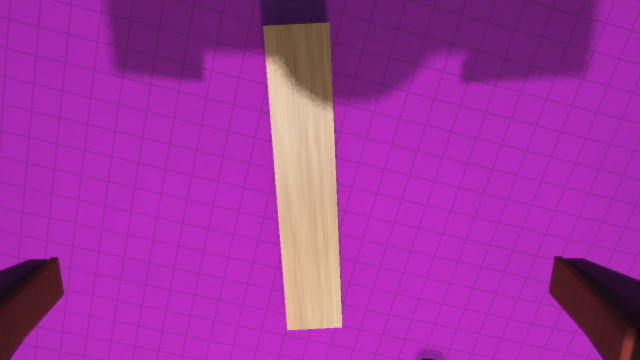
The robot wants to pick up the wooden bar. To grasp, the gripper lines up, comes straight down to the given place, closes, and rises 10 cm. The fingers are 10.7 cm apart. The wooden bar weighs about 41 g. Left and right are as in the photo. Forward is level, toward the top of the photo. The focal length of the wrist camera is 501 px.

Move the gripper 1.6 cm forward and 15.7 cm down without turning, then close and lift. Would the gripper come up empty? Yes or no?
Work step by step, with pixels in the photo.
Open fingertips: (202, 97) and (412, 98)
Their height above the table: 0.5 cm
Way in: clear.
The fingers overlap it by 0.9 cm from their tips.
Width at the pads: 3.1 cm
Once gripped, the pads press on it head-on.
Weight: about 41 g
Center of mass: (306, 187), 4.8 cm horizontally from the middle of where it's gripped
The pads can hold that.
Answer: No
